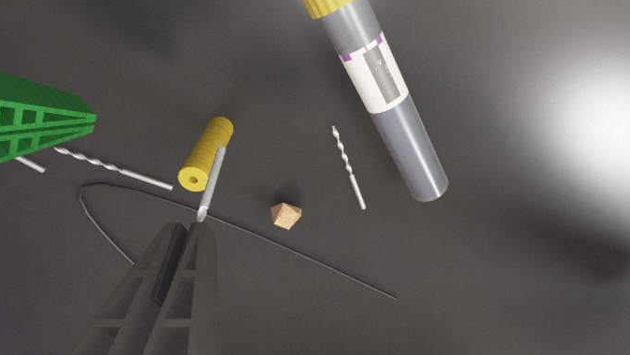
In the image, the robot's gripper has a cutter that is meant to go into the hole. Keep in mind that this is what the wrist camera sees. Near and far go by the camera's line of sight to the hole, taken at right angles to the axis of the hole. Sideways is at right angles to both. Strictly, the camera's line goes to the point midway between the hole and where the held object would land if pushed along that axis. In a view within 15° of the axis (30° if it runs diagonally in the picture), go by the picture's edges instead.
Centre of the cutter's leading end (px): [222, 147]
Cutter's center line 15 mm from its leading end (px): [212, 180]
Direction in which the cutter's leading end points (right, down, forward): [0.06, -0.87, 0.49]
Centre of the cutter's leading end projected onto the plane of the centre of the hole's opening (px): [225, 140]
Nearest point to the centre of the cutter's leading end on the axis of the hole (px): [188, 188]
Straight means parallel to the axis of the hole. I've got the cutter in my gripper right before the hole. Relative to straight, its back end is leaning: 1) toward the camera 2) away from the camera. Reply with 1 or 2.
2
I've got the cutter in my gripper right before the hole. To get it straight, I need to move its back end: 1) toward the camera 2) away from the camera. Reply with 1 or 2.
1
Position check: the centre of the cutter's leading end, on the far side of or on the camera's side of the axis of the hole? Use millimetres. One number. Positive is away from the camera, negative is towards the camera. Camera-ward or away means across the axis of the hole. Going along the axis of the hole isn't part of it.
-25.0
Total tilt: 26°
